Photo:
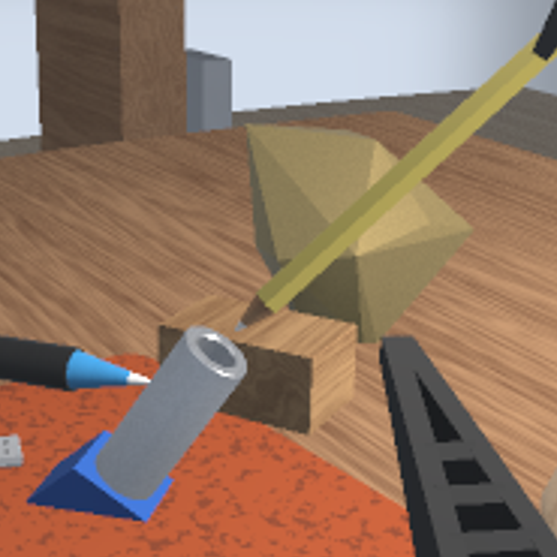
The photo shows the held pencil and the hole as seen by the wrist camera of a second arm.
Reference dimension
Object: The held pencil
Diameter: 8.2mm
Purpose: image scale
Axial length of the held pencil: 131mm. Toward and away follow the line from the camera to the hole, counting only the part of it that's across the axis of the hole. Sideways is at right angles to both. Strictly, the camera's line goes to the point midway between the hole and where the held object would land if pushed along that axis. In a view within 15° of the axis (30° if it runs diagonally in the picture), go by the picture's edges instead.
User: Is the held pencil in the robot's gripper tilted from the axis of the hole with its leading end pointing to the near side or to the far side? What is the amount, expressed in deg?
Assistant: 15.9° to the near side

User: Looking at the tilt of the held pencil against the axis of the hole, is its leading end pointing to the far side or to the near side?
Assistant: Near side

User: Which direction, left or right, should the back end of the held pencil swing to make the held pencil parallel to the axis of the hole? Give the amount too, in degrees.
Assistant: 10.7° left

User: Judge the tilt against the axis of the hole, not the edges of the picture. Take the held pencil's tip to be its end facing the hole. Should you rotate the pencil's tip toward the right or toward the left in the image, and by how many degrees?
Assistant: Toward the right, 10.7°

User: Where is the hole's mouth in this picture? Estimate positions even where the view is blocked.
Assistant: (217, 350)

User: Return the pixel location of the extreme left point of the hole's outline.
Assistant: (199, 337)

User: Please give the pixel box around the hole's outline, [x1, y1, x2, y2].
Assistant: [198, 335, 235, 366]

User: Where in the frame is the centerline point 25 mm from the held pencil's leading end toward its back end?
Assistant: (307, 265)

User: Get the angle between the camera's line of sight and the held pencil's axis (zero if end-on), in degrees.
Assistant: 80.2

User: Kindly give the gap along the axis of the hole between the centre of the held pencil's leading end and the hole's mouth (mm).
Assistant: 7.9

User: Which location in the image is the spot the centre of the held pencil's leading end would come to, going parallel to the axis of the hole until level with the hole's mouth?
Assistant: (219, 352)

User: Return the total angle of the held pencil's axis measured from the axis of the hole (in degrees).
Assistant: 19.1

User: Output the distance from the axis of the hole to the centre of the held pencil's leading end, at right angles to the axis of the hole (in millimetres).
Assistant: 0.8
